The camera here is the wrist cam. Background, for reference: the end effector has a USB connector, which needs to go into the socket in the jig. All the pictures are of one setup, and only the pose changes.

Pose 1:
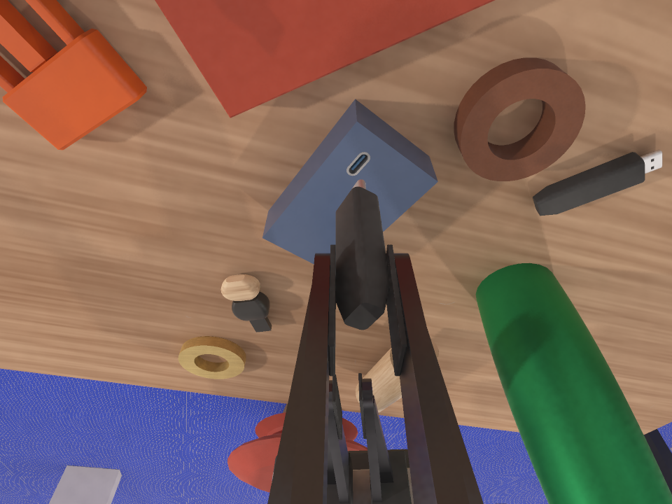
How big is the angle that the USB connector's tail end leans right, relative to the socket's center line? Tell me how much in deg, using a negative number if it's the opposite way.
0
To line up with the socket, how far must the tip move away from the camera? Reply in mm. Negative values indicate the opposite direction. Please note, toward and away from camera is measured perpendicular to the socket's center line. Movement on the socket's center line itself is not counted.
5.2
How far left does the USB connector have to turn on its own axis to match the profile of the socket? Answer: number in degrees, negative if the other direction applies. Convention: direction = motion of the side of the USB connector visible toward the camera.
-7
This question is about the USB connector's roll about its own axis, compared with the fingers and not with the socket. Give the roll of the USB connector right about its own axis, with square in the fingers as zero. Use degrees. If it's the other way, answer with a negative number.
30
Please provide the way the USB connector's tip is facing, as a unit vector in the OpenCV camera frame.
[-0.01, -0.68, 0.73]

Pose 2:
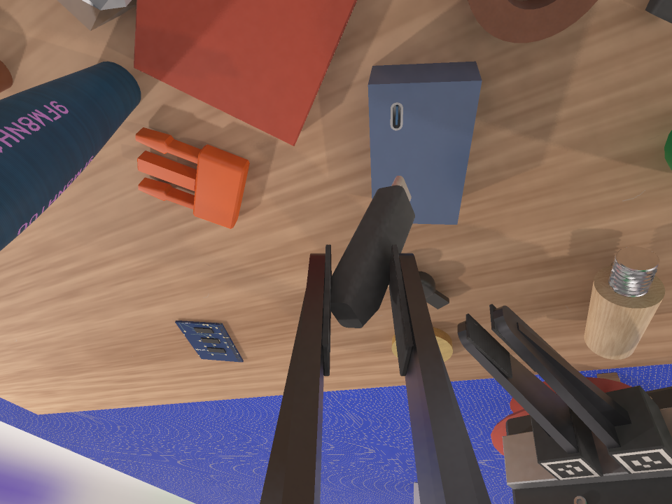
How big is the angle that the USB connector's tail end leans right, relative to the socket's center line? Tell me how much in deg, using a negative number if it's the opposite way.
-14
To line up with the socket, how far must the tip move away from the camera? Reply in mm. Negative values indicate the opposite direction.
-0.9
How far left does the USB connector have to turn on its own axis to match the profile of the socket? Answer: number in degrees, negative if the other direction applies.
-22
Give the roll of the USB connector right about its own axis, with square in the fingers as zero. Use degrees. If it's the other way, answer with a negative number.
-28
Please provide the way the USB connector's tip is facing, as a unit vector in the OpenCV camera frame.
[0.37, -0.69, 0.62]

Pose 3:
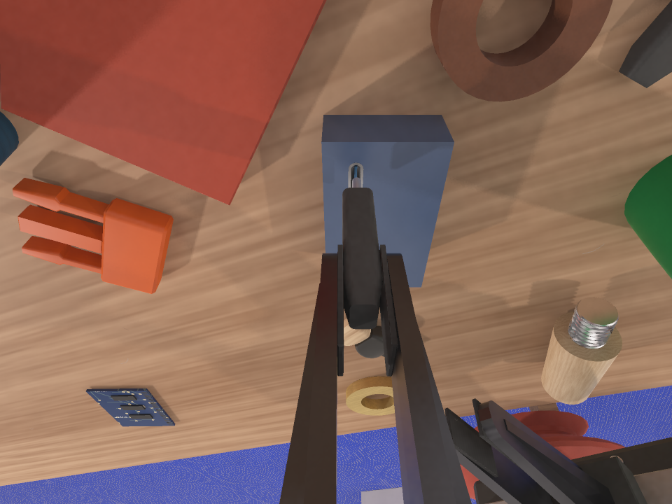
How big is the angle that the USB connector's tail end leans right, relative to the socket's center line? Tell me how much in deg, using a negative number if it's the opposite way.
0
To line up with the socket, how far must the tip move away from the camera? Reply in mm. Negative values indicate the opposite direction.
0.0
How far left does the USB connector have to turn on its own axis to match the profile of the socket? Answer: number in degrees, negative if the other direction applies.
0
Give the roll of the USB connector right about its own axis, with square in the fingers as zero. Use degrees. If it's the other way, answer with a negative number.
0
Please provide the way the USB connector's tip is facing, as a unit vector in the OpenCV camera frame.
[0.00, -0.69, 0.72]

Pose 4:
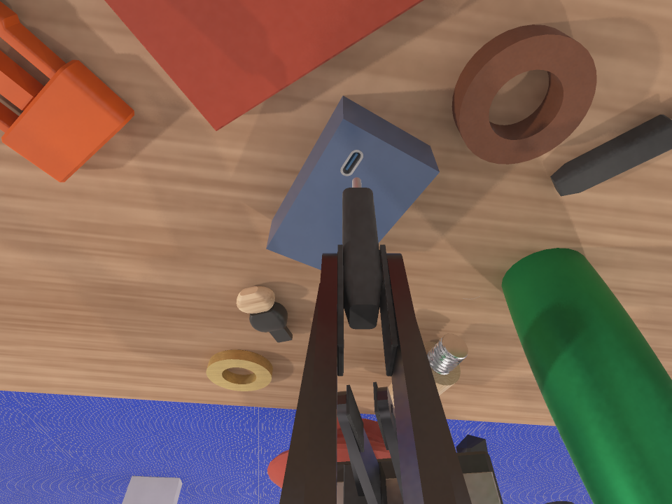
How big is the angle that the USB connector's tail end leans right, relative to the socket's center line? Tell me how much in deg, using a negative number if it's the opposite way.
0
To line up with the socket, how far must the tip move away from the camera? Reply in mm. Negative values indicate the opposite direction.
1.8
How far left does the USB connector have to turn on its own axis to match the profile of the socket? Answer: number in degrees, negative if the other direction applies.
-30
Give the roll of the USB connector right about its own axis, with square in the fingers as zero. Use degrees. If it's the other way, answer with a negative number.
0
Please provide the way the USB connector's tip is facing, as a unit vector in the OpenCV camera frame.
[0.00, -0.69, 0.72]

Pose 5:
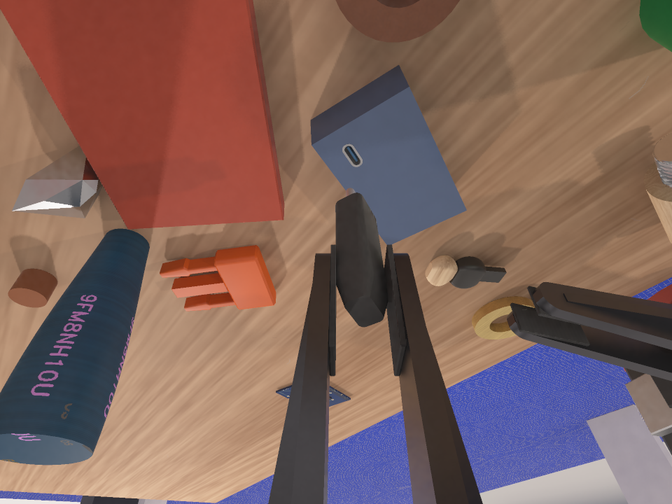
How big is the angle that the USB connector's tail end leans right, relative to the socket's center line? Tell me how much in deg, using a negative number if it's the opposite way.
-2
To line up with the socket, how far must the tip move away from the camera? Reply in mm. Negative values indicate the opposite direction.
4.6
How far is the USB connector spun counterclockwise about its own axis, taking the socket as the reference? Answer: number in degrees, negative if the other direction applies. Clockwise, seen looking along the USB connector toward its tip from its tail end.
-2
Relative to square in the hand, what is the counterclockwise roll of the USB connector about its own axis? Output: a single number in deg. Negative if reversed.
29
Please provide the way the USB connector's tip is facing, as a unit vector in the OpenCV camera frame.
[-0.01, -0.61, 0.79]

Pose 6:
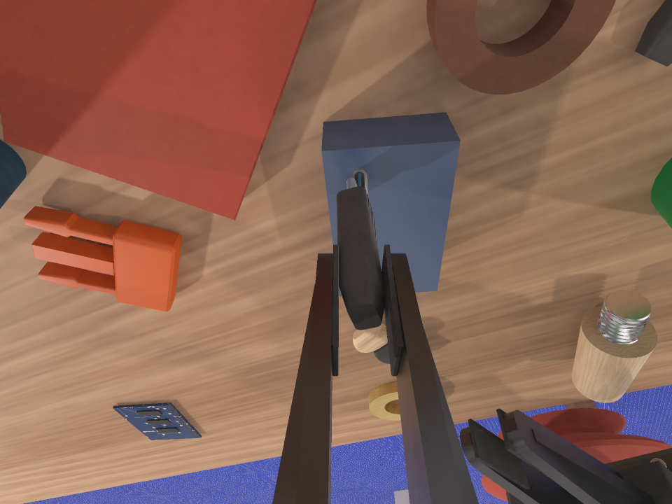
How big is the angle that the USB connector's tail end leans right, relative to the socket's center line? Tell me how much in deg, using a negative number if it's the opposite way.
1
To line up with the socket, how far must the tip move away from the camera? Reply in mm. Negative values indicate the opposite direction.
-0.5
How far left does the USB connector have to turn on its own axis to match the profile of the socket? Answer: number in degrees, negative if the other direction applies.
-13
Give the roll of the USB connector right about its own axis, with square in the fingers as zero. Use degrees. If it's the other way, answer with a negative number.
-18
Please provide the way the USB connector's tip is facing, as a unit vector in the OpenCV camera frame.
[-0.02, -0.69, 0.72]

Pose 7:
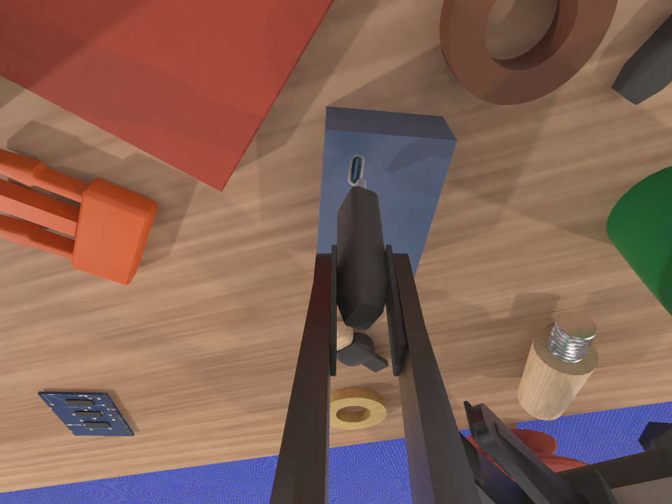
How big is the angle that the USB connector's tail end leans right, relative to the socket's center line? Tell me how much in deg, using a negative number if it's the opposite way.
-1
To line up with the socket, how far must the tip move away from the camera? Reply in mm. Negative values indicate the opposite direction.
-2.7
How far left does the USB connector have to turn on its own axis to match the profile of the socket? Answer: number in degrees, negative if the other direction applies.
20
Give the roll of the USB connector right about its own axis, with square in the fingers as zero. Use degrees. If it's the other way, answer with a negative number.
25
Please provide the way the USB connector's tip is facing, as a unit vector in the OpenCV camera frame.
[0.00, -0.69, 0.72]

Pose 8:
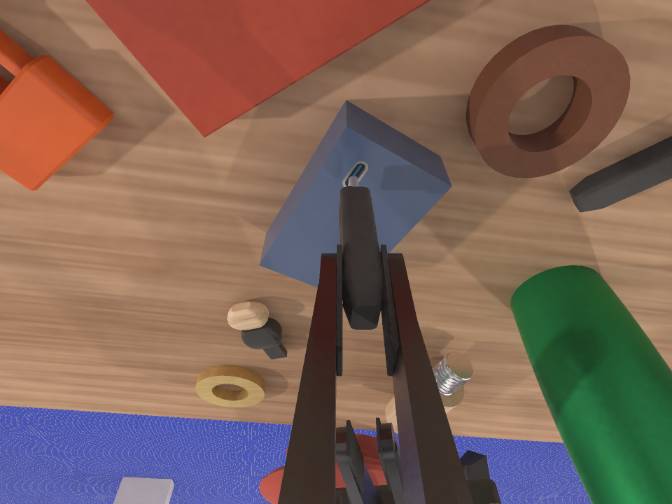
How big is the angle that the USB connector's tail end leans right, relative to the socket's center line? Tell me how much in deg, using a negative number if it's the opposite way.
2
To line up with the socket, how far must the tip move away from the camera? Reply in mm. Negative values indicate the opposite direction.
-1.2
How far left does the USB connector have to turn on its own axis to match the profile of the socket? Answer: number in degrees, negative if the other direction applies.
-27
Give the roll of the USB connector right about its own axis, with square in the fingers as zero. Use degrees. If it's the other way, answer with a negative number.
3
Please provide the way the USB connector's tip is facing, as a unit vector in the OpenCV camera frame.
[-0.03, -0.70, 0.71]
